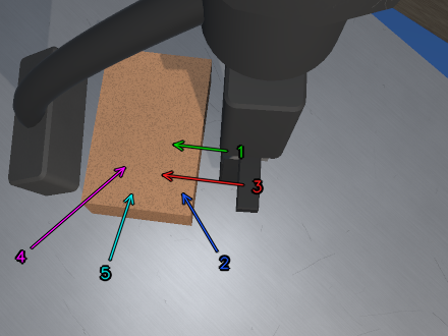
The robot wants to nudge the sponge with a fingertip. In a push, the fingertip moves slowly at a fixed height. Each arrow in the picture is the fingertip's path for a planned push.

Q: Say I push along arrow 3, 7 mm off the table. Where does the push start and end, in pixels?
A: From (243, 184) to (163, 175)

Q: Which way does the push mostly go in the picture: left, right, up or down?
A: left

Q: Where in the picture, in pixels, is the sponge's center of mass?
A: (150, 138)

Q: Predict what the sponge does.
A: It slides, and turns clockwise by about 20° (seen from above).
